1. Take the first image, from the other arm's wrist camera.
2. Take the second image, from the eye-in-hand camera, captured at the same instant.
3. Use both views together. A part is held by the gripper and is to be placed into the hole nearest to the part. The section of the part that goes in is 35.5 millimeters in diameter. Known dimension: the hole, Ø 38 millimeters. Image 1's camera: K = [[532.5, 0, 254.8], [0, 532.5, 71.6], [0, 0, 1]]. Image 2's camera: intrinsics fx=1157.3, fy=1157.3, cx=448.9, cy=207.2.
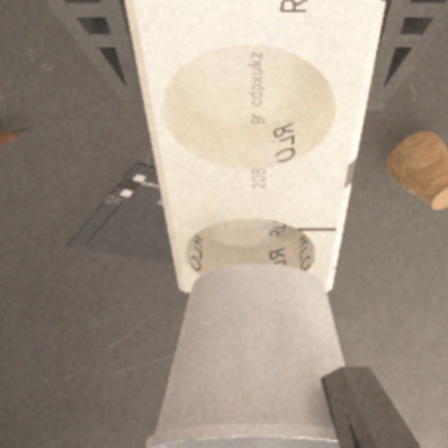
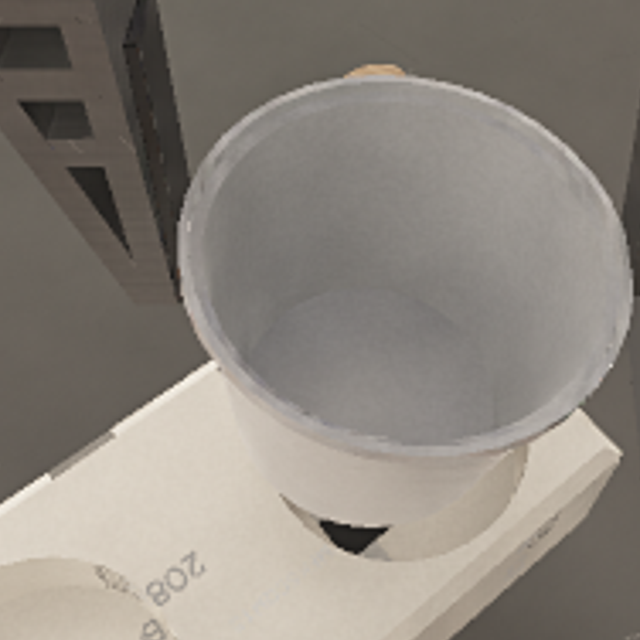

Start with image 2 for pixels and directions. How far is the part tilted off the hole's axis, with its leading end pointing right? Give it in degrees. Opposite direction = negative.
-5
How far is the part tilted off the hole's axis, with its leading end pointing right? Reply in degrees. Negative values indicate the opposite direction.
-5
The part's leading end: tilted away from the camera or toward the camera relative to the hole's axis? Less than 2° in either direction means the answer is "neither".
Toward
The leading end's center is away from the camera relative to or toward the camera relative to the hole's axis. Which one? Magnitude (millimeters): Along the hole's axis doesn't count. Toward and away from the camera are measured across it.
1.2 mm toward
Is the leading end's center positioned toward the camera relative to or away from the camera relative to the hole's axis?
Toward
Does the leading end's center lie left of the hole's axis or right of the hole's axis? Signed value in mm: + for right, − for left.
-4.3
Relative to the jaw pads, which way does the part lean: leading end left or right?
Left
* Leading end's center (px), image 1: x=258, y=290
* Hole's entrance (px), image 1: x=250, y=256
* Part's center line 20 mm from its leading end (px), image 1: x=258, y=374
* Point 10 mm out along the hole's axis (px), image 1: x=250, y=289
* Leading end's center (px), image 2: x=369, y=398
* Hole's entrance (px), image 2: x=398, y=427
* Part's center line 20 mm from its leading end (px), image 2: x=391, y=320
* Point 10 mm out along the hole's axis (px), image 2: x=401, y=400
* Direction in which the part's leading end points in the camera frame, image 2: [-0.18, 0.60, 0.78]
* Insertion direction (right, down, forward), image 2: [-0.09, 0.54, 0.84]
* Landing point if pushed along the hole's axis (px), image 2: x=367, y=432
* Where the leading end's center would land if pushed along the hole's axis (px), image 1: x=258, y=248
